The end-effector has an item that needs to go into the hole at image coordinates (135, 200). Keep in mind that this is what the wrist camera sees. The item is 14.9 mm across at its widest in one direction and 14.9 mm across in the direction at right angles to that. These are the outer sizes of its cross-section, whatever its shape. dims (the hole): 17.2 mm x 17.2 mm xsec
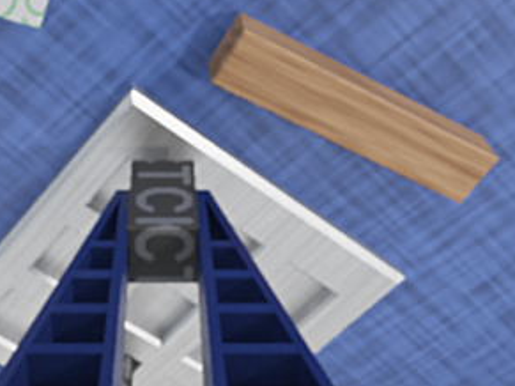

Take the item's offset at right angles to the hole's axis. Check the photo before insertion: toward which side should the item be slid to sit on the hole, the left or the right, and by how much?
The left, 7 mm
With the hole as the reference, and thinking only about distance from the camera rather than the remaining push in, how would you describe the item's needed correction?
Further from the camera
